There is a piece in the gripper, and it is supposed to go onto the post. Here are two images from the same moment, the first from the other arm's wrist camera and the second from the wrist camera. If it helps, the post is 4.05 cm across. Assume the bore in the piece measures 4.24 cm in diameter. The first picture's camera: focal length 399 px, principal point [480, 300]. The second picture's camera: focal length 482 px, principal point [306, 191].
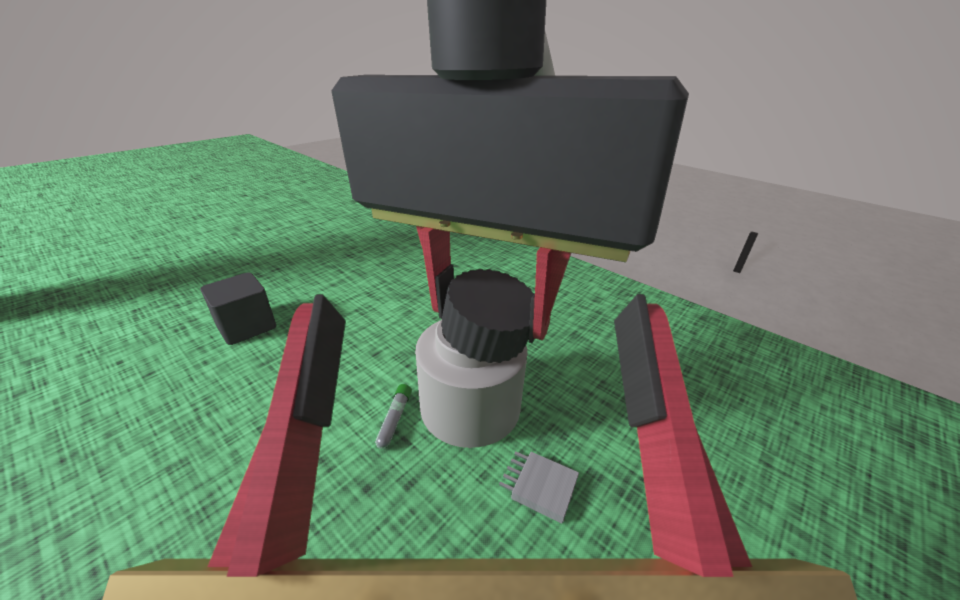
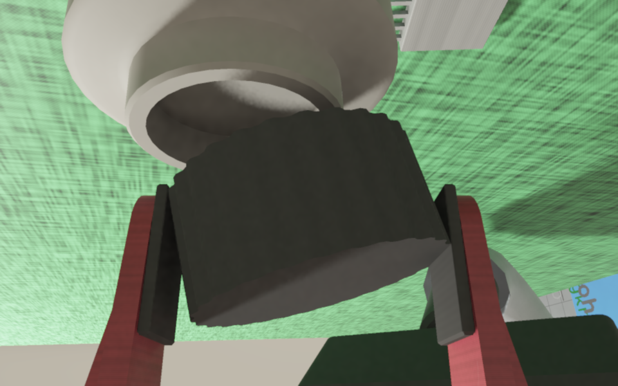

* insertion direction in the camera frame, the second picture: [-0.06, -0.92, 0.40]
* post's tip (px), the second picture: [238, 133]
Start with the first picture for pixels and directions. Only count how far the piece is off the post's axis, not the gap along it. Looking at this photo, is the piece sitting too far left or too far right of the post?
It's sitting too far right.
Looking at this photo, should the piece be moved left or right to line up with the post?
It should be moved left.
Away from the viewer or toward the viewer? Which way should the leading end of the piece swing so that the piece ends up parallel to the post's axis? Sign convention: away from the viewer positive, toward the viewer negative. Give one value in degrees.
-6
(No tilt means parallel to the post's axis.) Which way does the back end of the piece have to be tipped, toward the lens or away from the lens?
Away from the lens
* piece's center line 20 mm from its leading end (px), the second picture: [319, 277]
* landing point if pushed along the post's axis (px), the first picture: [484, 339]
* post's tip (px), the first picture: [472, 329]
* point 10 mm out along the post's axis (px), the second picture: [238, 182]
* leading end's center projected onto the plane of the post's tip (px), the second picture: [289, 143]
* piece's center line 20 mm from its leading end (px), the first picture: [493, 300]
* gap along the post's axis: 7.4 mm
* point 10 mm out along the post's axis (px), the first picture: [472, 315]
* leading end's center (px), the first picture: [484, 328]
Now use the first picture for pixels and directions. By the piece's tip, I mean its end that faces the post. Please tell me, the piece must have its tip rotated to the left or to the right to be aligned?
To the right.
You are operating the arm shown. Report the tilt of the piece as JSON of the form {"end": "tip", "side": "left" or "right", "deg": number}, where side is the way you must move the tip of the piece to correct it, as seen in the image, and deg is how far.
{"end": "tip", "side": "right", "deg": 11}
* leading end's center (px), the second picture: [291, 177]
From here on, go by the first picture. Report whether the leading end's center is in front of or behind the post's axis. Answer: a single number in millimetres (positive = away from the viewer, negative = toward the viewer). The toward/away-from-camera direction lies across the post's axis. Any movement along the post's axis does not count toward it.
-8.3
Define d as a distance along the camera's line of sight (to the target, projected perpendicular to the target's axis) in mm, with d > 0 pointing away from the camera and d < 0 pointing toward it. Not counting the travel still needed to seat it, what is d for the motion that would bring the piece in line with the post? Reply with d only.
8.3
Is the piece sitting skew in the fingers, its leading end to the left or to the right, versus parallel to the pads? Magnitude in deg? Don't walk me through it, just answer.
left, 15°
